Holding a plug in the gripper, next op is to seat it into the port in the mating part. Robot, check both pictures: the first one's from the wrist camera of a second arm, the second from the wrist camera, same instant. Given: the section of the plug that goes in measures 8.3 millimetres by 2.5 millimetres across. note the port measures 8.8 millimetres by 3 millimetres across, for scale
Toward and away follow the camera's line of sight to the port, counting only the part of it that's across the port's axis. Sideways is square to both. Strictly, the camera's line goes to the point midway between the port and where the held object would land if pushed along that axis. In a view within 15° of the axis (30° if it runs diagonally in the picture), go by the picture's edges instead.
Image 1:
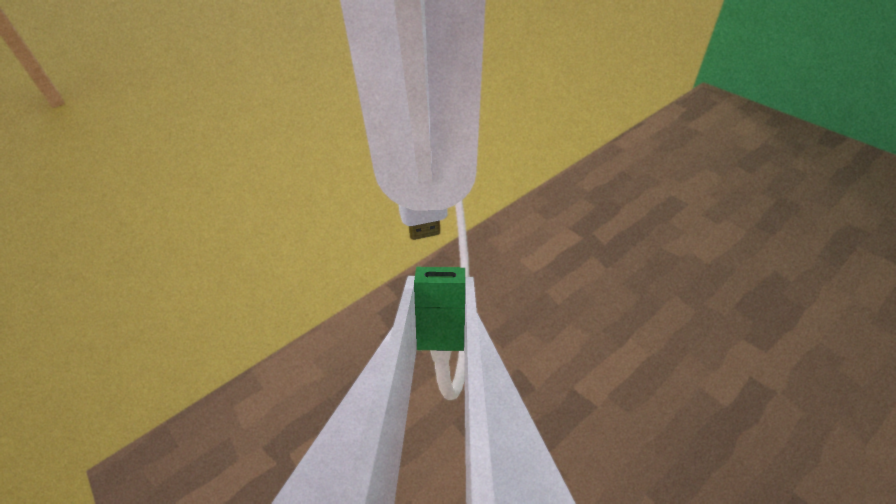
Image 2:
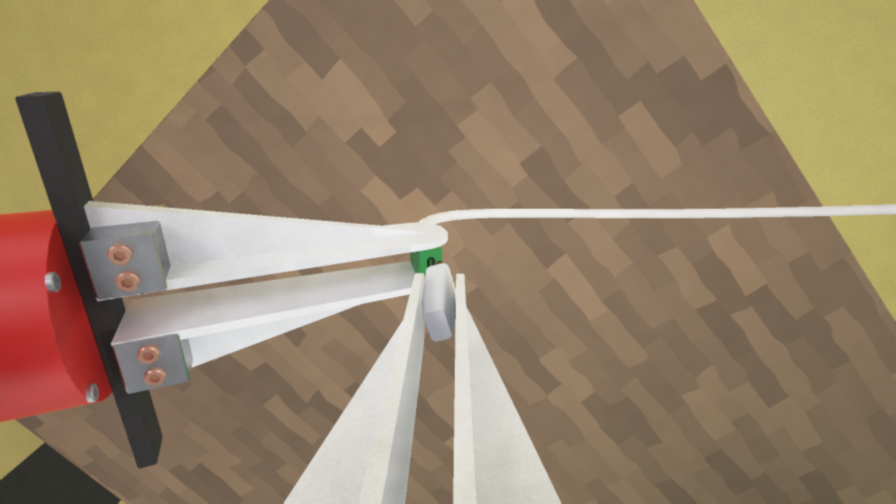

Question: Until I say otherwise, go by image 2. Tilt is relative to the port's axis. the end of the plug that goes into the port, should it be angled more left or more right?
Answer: left

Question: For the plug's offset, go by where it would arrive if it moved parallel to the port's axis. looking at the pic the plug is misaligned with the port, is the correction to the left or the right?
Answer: to the left

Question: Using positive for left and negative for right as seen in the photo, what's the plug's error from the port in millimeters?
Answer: -2.9 mm

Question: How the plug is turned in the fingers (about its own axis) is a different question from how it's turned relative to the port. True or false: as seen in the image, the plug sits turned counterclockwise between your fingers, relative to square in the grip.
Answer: True

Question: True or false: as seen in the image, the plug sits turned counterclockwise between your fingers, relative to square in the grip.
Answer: True

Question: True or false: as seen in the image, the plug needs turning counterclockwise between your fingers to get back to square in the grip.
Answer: False

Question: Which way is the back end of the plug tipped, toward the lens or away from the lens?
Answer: Toward the lens

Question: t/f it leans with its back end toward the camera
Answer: true

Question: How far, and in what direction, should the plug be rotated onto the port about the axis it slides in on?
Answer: 17 degrees clockwise

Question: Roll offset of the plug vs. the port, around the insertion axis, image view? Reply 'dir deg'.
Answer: ccw 17

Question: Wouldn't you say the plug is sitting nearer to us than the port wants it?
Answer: Yes

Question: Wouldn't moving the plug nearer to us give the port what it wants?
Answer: No

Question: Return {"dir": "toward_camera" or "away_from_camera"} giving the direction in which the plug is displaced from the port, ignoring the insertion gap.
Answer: {"dir": "toward_camera"}
